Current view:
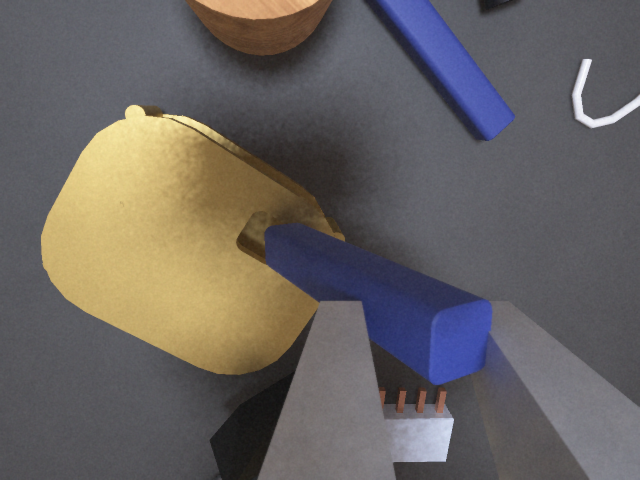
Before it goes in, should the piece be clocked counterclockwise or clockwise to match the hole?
clockwise
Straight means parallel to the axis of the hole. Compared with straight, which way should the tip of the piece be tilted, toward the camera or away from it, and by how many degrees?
Toward the camera, 3°
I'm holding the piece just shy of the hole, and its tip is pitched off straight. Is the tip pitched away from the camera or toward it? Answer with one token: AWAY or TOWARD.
AWAY
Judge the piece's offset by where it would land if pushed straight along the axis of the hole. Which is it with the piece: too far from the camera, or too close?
Too far from the camera, 0.6 mm.
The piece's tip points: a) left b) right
a
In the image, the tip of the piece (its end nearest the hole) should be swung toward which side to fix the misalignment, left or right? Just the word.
right
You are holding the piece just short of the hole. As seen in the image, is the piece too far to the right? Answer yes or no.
Yes
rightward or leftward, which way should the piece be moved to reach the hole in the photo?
leftward
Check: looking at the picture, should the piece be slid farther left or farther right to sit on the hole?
Farther left
